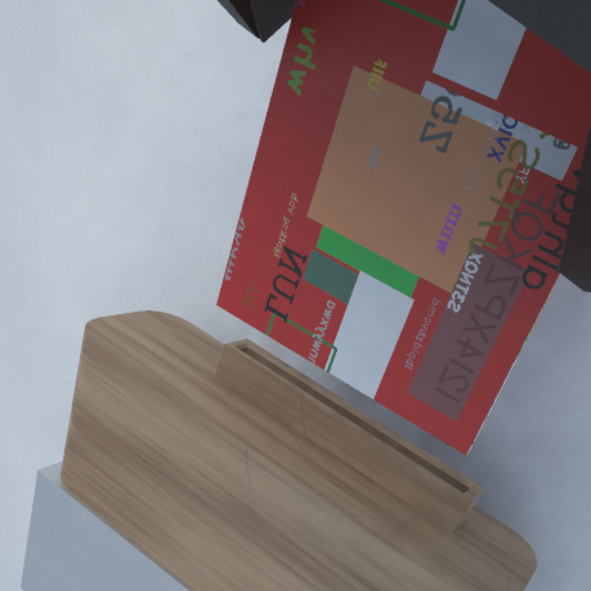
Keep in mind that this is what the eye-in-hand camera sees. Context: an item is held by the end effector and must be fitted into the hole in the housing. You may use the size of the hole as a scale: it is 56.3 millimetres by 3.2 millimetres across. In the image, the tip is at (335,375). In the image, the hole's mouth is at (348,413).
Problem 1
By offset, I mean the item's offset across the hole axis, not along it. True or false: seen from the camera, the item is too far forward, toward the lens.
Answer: True
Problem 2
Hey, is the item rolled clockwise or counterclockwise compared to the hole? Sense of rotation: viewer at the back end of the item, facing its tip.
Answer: counterclockwise
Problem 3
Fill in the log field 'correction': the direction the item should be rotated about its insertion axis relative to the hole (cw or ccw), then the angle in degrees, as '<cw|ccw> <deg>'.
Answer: cw 2
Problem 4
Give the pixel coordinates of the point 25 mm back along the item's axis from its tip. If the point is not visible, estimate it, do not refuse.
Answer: (385,241)
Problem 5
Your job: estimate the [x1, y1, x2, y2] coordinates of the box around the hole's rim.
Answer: [238, 344, 470, 491]
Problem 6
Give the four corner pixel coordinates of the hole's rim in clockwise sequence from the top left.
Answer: (238,347), (248,344), (470,485), (464,491)
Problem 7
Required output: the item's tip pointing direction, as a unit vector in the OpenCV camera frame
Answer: [-0.36, 0.82, 0.44]
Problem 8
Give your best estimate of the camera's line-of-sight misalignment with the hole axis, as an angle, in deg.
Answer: 62
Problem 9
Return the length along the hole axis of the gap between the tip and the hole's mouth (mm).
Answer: 12.2
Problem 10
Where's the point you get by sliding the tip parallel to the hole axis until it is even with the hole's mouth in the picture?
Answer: (313,432)
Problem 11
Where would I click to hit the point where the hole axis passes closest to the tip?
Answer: (369,360)
